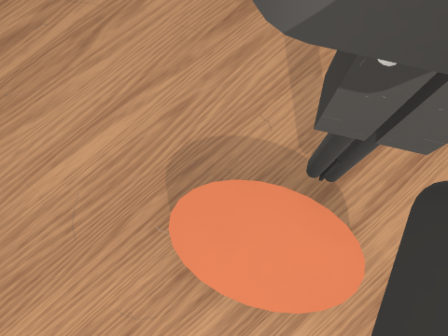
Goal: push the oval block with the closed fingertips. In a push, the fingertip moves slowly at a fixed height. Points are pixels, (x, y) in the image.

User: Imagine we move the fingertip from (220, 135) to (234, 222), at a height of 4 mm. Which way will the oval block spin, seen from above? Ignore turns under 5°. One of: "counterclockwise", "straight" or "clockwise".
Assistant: counterclockwise
